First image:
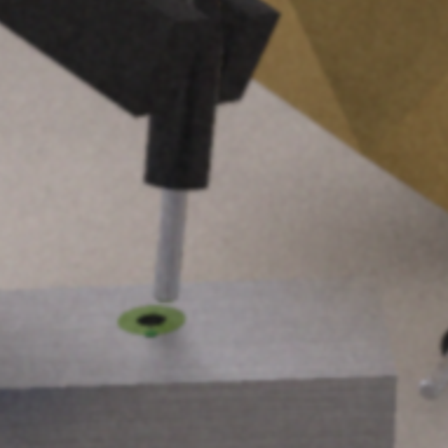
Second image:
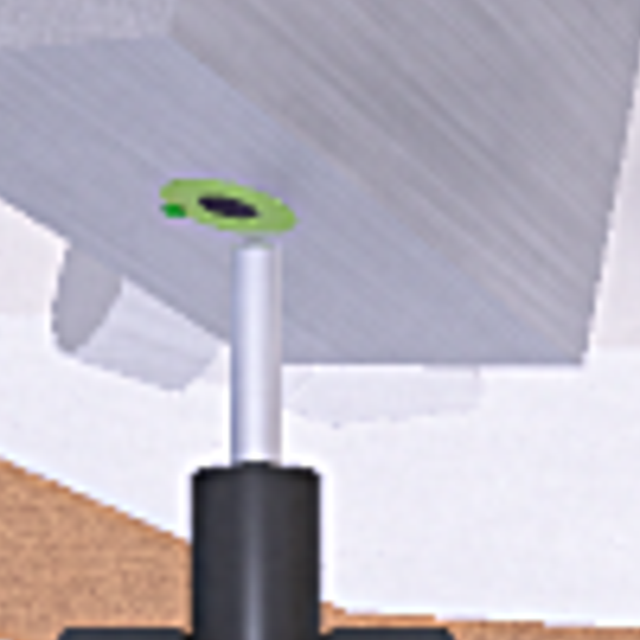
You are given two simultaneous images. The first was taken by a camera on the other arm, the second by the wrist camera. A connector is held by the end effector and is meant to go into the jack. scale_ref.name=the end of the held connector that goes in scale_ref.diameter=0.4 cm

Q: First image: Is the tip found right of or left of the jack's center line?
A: Right

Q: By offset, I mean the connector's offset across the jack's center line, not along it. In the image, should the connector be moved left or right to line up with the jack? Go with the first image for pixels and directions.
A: Left

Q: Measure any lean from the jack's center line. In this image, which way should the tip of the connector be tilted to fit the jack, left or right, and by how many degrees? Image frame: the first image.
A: Right, 8 degrees

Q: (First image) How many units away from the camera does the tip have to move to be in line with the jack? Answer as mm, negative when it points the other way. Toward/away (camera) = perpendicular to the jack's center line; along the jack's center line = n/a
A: -1.7

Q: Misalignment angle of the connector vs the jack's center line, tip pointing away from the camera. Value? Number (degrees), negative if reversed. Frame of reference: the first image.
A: -10

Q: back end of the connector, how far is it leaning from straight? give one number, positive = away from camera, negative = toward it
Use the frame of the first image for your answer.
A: +10°
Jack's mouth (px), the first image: (151, 320)
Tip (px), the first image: (165, 300)
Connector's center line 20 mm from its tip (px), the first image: (177, 170)
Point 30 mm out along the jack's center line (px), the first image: (142, 131)
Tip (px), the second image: (256, 246)
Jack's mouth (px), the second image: (228, 206)
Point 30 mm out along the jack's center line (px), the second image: (139, 586)
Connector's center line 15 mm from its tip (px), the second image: (256, 437)
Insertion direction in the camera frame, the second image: [0.21, -0.94, 0.27]
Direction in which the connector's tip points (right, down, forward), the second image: [0.00, -0.97, 0.26]
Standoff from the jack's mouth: 2.4 mm
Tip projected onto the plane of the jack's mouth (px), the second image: (262, 217)
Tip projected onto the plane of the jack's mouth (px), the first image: (165, 314)
